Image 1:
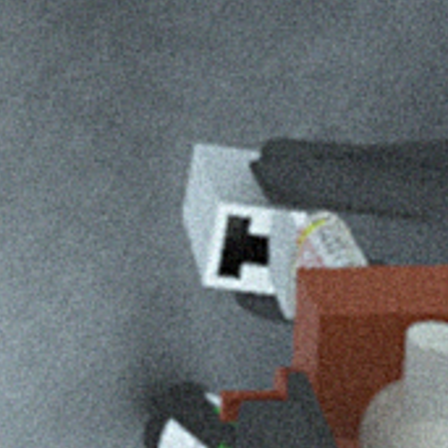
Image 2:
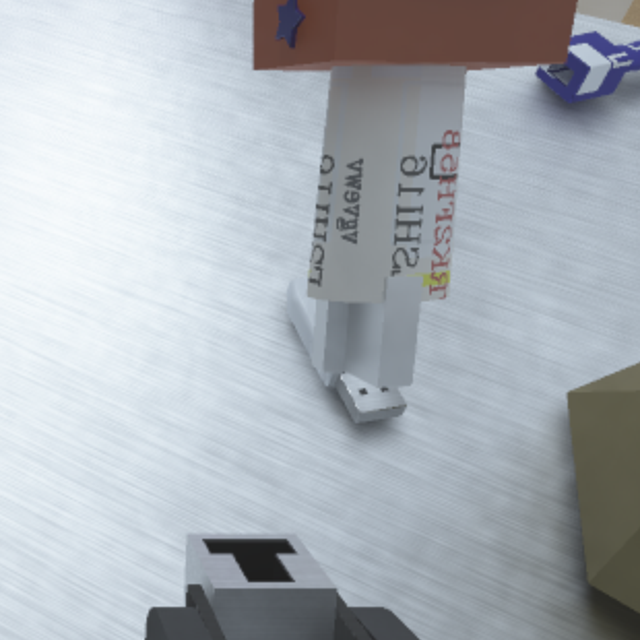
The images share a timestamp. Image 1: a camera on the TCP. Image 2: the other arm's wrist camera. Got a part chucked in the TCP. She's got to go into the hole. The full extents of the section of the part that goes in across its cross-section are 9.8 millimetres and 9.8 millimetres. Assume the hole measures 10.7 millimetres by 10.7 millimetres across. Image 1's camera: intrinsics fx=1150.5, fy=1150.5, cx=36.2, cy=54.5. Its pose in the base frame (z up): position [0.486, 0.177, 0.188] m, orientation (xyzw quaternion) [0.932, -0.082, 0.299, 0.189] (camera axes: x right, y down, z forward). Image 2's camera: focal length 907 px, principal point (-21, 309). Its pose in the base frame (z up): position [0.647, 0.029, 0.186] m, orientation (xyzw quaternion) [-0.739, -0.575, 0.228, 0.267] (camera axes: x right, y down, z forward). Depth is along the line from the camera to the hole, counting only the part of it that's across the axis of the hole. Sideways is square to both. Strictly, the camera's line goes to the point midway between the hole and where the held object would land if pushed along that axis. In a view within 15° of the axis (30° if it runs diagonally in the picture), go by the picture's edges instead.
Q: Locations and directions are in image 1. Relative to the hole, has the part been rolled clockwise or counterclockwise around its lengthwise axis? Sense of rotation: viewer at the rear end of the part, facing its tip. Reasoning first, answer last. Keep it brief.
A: Across its tip, its midline runs from (270, 243) to (337, 242)
Matched to the hole, that would run from (271, 238) to (337, 247)
So it's rolled about 9° counterclockwise
Answer: counterclockwise
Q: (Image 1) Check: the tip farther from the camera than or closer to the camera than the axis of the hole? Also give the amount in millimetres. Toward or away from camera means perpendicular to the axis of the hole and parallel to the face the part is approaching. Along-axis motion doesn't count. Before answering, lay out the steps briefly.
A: Image 1: tip at (304, 243), hole at (255, 249)
Image 2: tip at (370, 375), hole at (257, 559)
Let g be the gap along the axis, d the offset away from image 1's camera, and s the offset to the right in image 1
s ≈ 7.0 mm
In image 1 it looks 1.6 mm out along the axis: 0.44 g + 0.9 d - 0.04 s = 1.6
In image 2 it looks 22.9 mm out along the axis: 0.9 g - 0.35 d - 0.27 s = 22.9
Solving: g = 23.8 mm, d = -9.6 mm
Answer: 9.6 mm closer
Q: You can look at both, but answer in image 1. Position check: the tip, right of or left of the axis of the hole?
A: right
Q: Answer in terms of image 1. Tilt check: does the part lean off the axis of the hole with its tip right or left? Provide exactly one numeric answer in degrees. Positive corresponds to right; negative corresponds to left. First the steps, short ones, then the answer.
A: Tip at (304, 243)
30 mm back along its center line: (361, 349)
If it were straight, that would be at (361, 349)
The difference has a component of 0.0 px right
At about 8.85 px/mm, that's 0.0 / 8.85 = 0.0 mm
Its rear end leans asin(0.0 / 30) = 0° that way
Answer: 0
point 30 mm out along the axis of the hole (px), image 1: (294, 339)
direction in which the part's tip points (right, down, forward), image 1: [0.01, -0.25, 0.97]
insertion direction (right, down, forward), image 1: [0.01, -0.25, 0.97]
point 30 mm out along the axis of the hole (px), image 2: (273, 325)
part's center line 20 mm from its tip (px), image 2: (385, 207)
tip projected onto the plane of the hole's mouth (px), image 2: (353, 561)
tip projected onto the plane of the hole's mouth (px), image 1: (271, 182)
